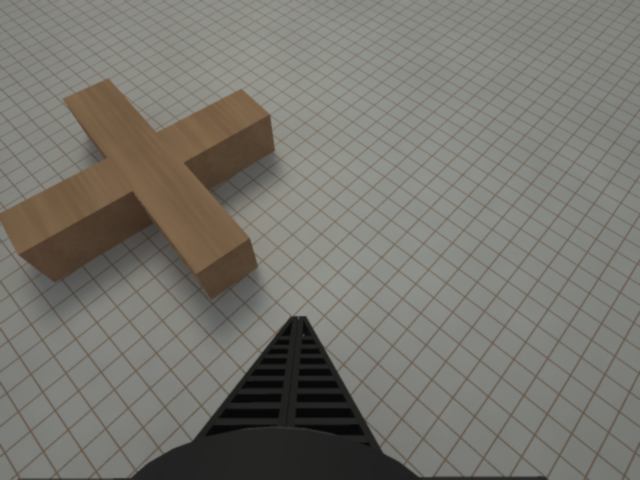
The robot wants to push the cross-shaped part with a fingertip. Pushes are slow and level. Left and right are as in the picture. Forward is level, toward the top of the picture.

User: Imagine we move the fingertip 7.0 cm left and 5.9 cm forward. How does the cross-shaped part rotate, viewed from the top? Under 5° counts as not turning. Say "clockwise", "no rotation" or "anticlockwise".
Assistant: clockwise

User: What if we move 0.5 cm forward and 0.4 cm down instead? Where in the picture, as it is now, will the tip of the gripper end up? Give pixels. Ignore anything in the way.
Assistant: (299, 314)

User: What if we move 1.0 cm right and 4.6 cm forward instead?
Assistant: (322, 226)
